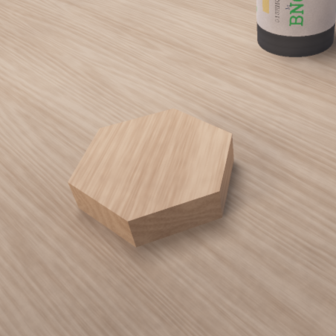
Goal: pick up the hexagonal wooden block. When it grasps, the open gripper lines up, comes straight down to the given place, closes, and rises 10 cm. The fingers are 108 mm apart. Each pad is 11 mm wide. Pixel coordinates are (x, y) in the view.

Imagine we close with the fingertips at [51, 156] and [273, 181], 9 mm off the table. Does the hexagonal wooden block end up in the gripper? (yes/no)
yes
